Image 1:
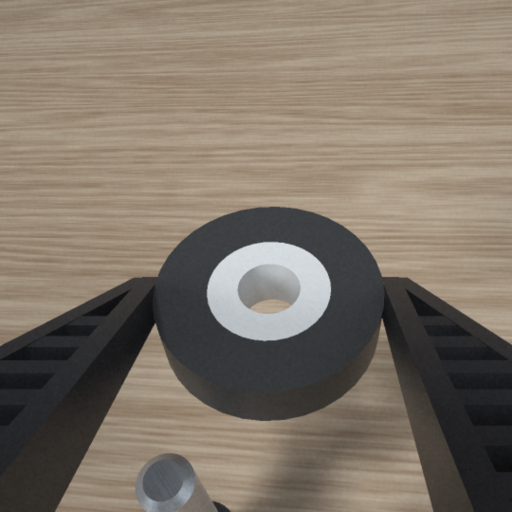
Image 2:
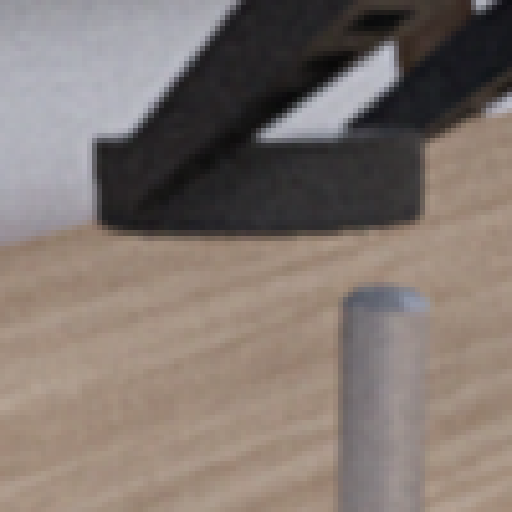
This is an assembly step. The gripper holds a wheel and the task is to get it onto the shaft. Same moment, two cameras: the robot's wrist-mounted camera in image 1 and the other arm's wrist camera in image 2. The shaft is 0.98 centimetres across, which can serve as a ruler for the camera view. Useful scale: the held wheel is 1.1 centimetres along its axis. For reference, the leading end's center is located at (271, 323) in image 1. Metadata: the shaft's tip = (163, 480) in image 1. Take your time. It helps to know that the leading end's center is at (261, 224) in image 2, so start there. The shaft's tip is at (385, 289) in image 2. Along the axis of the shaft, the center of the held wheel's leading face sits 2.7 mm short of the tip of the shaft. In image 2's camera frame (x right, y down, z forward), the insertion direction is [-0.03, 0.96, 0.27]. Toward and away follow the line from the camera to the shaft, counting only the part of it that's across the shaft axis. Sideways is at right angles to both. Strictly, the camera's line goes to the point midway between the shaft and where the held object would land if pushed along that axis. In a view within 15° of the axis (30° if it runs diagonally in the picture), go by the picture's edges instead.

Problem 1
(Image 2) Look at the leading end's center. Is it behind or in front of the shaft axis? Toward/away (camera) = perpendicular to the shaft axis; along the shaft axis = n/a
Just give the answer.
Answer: Behind
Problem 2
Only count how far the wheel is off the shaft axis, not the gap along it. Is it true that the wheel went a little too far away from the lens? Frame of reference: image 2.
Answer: Yes
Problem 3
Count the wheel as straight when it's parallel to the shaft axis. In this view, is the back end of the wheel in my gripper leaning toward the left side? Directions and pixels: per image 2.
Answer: Yes
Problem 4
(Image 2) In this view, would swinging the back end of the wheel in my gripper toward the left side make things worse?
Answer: Yes
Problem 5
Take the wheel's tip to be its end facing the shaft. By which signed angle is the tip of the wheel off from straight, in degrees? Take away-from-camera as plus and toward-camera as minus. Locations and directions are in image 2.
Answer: -3.2°
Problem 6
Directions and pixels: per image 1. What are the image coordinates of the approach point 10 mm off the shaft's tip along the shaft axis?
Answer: (148, 460)
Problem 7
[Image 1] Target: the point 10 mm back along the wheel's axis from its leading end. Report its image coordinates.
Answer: (269, 290)
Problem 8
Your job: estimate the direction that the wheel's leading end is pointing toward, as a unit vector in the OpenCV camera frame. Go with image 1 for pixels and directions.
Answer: [0.00, 0.64, 0.77]
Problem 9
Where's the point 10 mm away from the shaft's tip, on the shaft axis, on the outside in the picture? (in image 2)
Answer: (387, 196)
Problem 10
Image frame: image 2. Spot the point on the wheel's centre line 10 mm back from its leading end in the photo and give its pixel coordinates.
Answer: (258, 139)
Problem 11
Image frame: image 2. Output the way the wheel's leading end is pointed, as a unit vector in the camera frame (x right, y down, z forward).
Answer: [0.02, 0.98, 0.22]
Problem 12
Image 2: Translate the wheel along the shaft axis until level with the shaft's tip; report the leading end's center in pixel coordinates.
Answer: (261, 246)
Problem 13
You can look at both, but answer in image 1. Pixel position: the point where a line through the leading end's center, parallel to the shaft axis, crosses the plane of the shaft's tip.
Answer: (272, 330)
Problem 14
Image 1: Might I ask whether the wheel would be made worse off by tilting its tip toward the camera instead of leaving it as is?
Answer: Yes
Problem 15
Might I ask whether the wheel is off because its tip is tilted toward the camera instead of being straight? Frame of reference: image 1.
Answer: Yes
